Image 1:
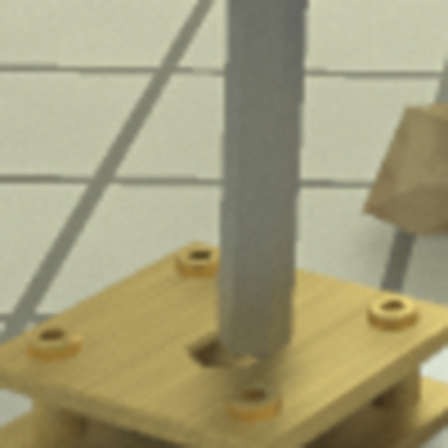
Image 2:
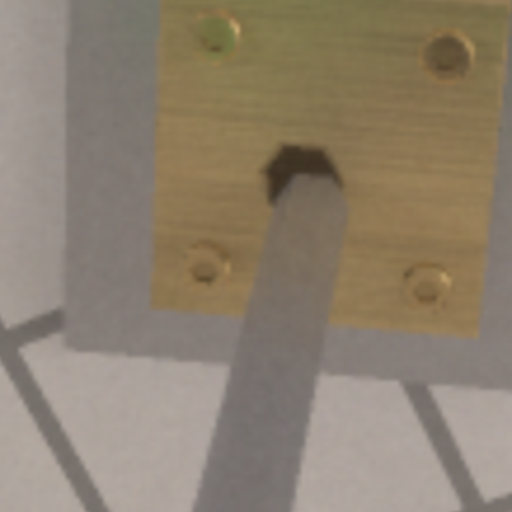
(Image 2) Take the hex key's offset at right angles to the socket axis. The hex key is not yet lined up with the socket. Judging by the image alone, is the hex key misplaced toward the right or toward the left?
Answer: Toward the right
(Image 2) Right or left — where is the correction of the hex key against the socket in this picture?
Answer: Left
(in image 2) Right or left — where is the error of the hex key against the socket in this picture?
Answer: Right
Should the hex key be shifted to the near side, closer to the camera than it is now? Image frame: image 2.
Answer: Yes
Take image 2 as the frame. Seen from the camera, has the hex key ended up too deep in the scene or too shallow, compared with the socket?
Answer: Too deep
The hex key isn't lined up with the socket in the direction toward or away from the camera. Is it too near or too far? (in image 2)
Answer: Too far
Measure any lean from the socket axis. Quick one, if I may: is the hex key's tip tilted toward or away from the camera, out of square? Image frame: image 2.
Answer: Toward
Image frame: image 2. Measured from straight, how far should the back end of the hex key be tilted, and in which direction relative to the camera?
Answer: 7°, toward the camera
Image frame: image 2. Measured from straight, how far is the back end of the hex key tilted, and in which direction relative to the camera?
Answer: 7°, away from the camera
